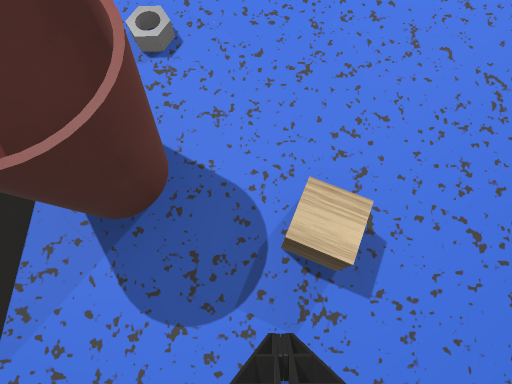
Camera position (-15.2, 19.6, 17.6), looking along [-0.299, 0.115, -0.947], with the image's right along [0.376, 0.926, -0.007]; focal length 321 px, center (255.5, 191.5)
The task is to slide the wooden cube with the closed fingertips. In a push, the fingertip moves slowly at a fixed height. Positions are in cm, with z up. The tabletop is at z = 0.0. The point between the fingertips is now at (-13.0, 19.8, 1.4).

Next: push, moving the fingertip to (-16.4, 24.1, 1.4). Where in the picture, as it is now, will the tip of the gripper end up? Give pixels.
(332, 242)

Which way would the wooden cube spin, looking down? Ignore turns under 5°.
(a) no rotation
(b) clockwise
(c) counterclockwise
c

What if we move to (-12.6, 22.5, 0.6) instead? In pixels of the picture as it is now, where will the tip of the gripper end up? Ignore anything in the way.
(333, 327)

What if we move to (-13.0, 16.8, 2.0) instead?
(216, 375)
